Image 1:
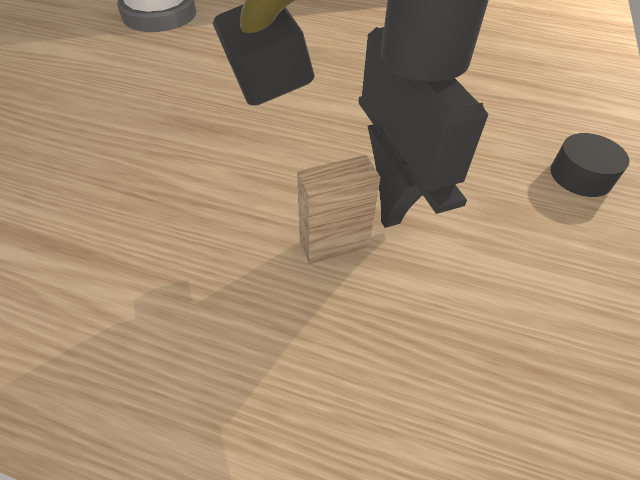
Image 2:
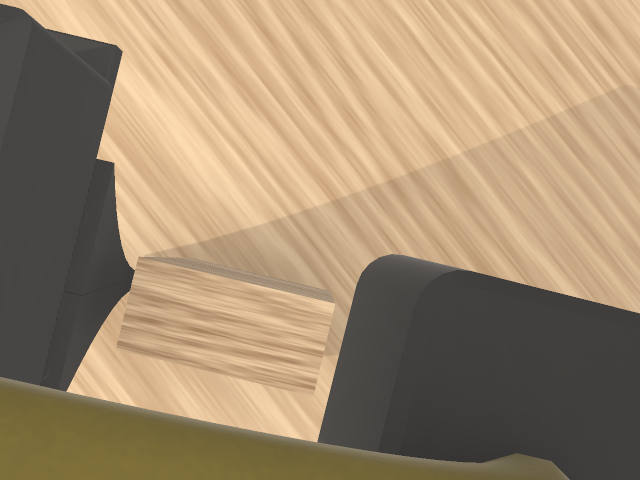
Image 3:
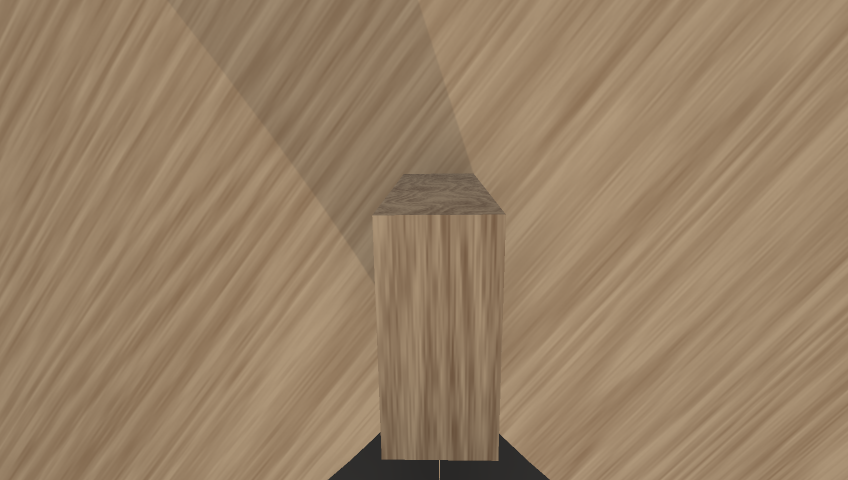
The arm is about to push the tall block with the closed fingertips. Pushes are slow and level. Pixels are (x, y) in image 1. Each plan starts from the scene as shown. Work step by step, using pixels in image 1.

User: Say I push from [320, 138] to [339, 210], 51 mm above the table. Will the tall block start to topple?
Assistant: Center of mass: [336, 212]
The push is 51 mm up, and the edge of the base is 11 mm past the center of mass.
Tipping takes table friction over about 0.2, and most tables have more.
Answer: Yes.

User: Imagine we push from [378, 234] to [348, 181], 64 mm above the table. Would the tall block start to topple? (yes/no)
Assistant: Center of mass: [336, 212]
The push is 64 mm up, and the edge of the base is 12 mm past the center of mass.
Tipping takes table friction over about 0.2, and most tables have more.
Answer: yes

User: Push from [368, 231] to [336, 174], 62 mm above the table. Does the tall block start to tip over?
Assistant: Center of mass: [336, 212]
The push is 62 mm up, and the edge of the base is 11 mm past the center of mass.
Tipping takes table friction over about 0.2, and most tables have more.
Answer: Yes
